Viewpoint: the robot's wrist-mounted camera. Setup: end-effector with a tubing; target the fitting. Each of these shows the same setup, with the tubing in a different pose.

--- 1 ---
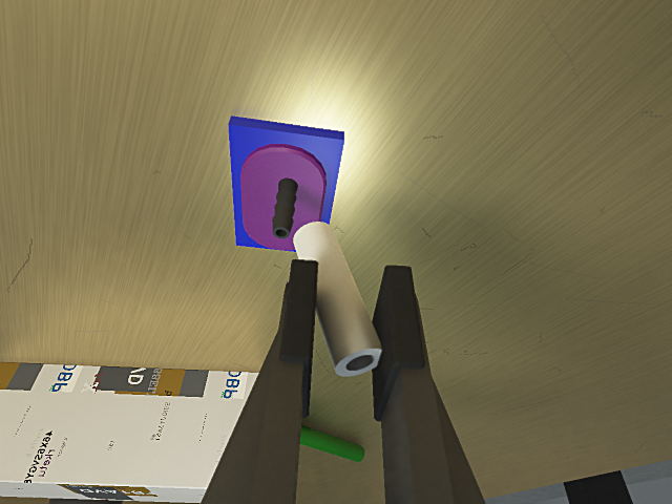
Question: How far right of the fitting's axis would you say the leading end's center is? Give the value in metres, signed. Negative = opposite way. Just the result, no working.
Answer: 0.008
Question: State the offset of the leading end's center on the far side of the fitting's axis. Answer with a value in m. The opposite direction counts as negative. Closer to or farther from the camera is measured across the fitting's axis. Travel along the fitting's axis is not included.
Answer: -0.002
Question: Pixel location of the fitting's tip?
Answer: (281, 233)

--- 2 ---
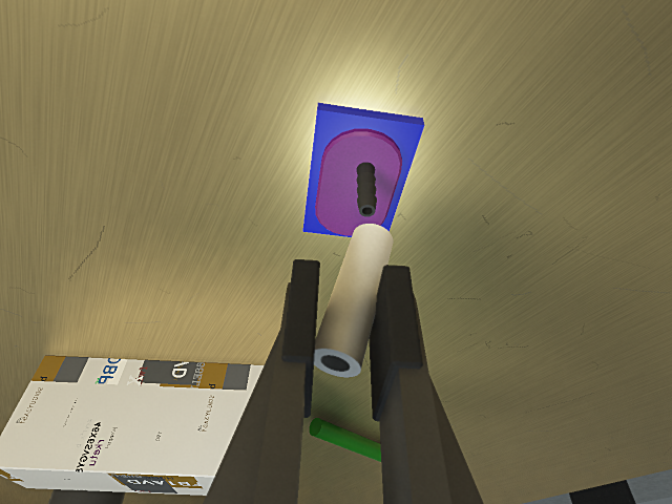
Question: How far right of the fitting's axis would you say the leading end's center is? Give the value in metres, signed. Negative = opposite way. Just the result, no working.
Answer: 0.001
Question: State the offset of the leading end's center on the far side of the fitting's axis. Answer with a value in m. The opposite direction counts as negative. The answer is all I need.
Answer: 0.000
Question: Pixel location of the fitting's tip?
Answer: (367, 211)

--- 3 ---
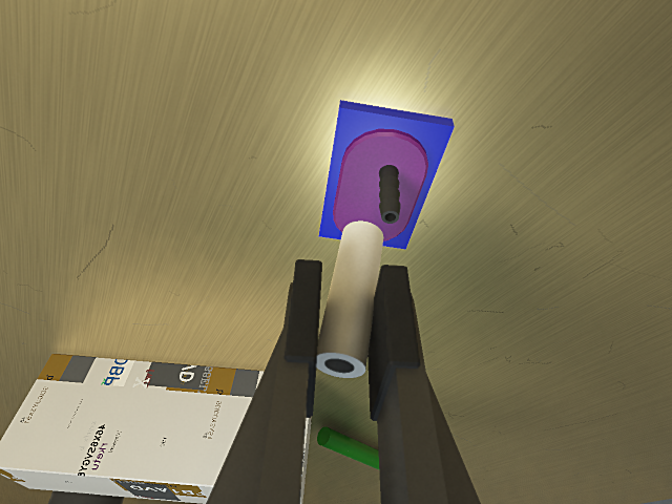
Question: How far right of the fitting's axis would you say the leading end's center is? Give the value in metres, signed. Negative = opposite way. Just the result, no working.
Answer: -0.007
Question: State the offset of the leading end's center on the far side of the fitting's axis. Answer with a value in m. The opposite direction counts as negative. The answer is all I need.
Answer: 0.003
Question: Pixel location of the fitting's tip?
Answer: (390, 217)

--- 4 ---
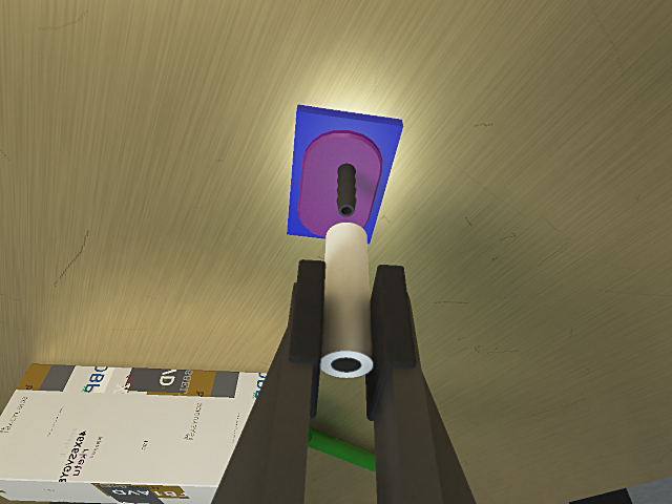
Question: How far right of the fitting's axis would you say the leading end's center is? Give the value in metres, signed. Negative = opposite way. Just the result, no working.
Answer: 0.000
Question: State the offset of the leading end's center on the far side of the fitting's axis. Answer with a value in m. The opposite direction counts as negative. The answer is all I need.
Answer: 0.000
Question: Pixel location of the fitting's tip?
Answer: (346, 210)

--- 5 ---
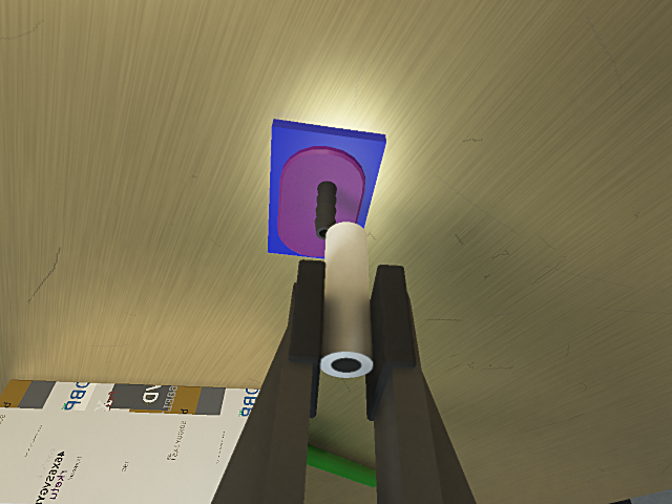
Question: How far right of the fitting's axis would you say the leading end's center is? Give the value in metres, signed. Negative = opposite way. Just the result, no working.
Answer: 0.006
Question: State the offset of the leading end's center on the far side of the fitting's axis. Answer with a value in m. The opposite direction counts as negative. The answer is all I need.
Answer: 0.001
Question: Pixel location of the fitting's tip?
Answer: (324, 233)
